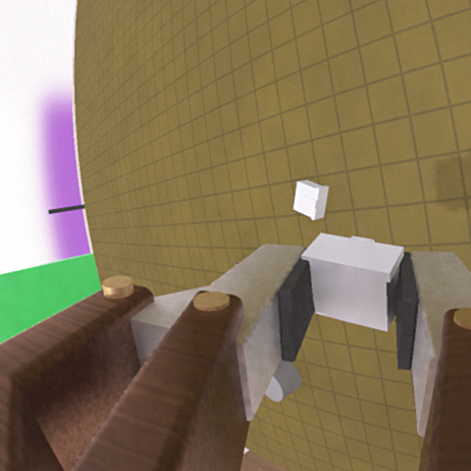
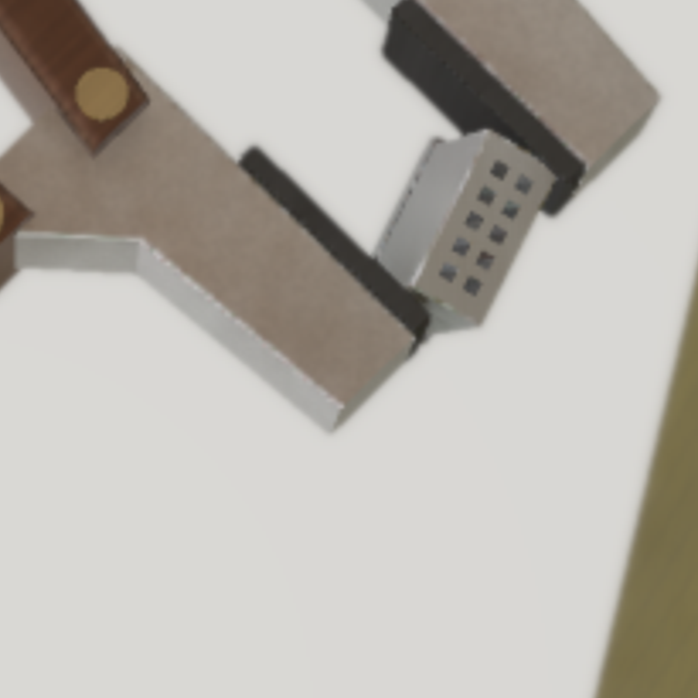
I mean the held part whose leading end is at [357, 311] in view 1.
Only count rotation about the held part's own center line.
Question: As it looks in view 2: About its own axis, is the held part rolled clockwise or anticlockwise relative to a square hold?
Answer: Anticlockwise
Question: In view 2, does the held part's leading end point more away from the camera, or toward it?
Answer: Toward
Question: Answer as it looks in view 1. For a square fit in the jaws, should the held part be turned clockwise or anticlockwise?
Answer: Anticlockwise
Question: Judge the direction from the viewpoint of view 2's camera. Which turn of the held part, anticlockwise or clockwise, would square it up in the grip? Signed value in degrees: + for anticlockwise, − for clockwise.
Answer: -18
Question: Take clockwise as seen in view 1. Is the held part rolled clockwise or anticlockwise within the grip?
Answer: Clockwise
